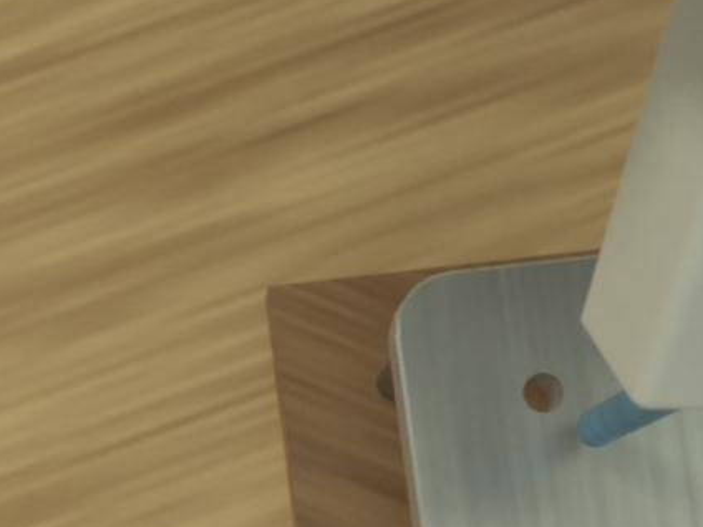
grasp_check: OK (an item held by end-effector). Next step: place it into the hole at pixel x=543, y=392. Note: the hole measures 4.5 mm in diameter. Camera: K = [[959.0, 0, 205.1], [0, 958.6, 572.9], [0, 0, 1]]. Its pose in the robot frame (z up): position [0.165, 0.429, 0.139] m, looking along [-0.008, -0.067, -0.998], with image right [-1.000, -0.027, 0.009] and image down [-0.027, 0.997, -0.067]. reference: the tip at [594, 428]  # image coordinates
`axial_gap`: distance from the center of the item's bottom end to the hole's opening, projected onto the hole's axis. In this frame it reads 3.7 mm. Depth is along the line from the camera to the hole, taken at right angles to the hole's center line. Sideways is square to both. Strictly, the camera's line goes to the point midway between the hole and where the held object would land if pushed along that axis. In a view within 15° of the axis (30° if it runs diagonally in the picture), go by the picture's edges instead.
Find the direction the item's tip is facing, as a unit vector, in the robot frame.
[0.00, 0.00, -1.00]
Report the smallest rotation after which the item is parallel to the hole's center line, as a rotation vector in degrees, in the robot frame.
[0, 0, 0]
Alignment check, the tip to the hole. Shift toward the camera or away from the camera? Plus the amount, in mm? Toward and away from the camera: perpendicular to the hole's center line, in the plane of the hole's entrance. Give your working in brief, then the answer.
Tip at [594, 428], hole at [543, 392]
Gap along the axis ≈ 3.7 mm
Pushed straight in, it lands at [580, 435]
Its miss has a component of 8.0 px away from the camera
Scale that way ≈ 8.96 px/mm
Offset = 8.0 / 8.96 = 0.9 mm
Answer: toward, 0.9 mm
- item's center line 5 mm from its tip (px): [615, 417]
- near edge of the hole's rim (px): [526, 403]
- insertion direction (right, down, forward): [-0.01, 0.07, 1.00]
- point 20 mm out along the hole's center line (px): [624, 335]
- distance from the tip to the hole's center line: 6.2 mm
